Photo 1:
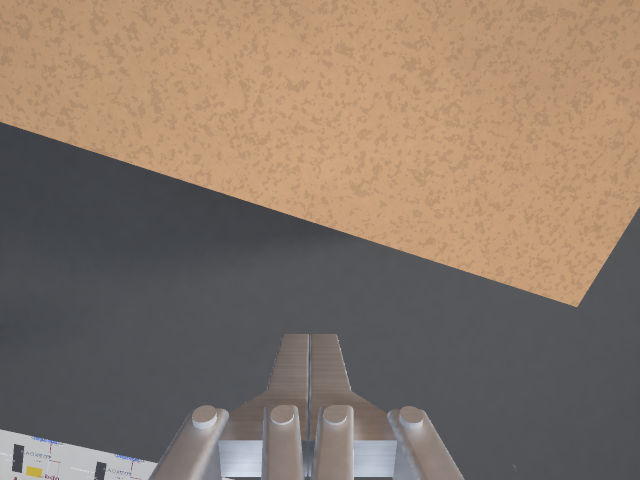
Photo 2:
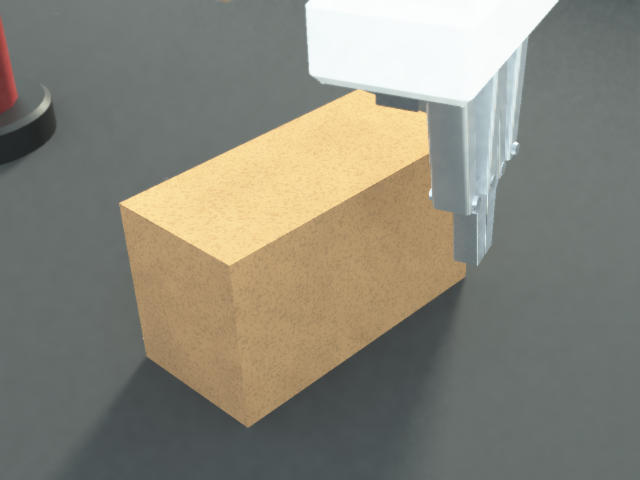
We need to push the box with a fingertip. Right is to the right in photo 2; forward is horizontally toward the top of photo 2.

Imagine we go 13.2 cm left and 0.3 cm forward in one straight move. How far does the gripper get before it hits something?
About 4.6 cm
